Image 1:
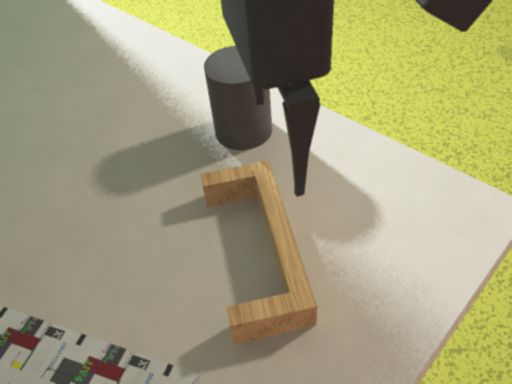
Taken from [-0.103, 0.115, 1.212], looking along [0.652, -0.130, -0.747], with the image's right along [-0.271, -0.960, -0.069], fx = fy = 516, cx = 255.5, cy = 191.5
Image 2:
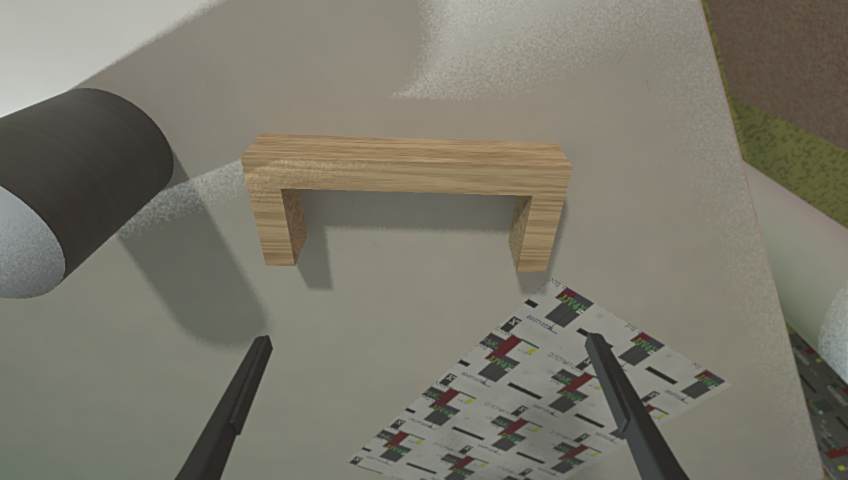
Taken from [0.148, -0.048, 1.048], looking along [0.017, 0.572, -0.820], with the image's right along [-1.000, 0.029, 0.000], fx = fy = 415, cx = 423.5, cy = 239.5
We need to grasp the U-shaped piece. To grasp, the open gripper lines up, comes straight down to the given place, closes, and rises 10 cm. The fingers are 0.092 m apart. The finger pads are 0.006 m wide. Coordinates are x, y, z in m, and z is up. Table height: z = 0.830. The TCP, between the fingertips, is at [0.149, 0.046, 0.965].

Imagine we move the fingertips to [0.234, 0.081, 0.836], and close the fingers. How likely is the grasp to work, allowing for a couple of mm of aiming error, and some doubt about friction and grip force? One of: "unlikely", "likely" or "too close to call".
likely

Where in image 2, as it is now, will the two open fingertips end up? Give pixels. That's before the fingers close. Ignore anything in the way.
[209, 218] and [362, 216]

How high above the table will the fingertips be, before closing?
0.006 m
